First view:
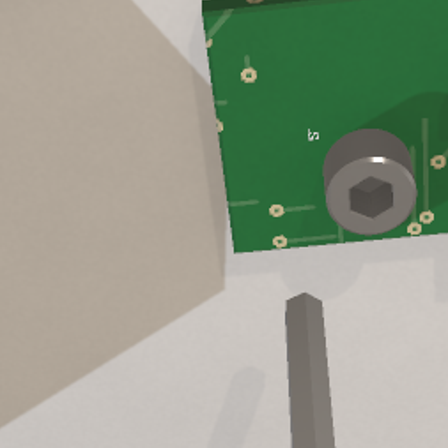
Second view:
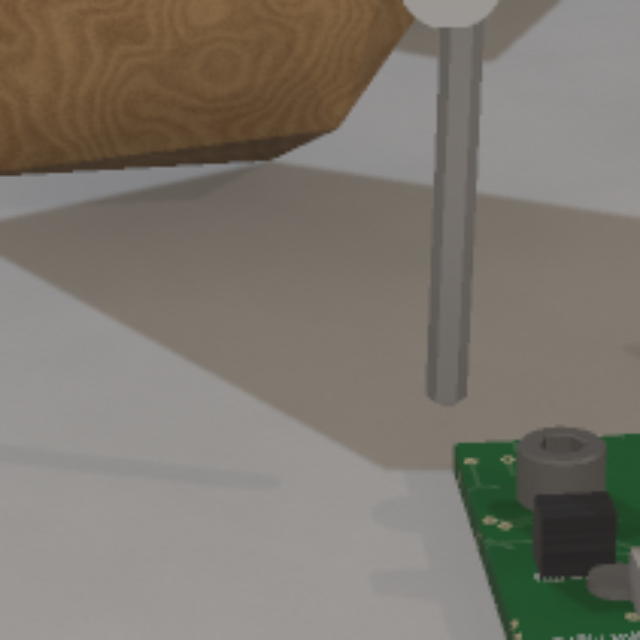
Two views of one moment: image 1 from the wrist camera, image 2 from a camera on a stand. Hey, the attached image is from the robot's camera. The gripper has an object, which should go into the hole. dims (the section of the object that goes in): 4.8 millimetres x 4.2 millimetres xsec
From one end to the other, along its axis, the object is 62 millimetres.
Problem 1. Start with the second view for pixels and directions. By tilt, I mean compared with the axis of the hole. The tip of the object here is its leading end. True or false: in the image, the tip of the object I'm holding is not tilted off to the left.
False
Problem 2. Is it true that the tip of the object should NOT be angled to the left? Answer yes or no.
yes
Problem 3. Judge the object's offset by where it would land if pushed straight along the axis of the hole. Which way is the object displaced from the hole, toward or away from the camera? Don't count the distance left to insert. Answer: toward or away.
away
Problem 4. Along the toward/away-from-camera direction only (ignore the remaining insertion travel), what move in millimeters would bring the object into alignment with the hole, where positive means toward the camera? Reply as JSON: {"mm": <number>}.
{"mm": 6.7}
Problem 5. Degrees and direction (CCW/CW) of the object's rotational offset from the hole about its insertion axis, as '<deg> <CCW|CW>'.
8 CW
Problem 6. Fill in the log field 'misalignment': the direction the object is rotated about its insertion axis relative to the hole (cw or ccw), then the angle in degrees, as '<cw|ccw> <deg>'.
cw 8
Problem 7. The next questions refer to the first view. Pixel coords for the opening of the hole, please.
(371, 198)
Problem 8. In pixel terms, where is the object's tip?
(303, 307)
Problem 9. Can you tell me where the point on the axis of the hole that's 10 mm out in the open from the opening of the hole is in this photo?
(378, 248)
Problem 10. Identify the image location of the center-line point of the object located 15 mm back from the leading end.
(308, 385)
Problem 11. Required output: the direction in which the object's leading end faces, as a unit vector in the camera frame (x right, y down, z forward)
[0.01, -0.63, 0.77]
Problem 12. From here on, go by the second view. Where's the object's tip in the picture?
(446, 398)
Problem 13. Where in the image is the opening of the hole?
(561, 443)
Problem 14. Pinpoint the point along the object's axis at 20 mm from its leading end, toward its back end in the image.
(453, 237)
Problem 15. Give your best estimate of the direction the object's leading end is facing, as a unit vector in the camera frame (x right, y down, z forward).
[0.01, 0.88, 0.47]
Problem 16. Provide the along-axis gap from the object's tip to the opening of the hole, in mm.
2.7 mm
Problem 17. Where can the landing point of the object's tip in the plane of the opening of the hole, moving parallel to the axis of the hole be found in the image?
(446, 418)
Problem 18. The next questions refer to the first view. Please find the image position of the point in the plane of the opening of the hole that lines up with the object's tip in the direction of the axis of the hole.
(302, 294)
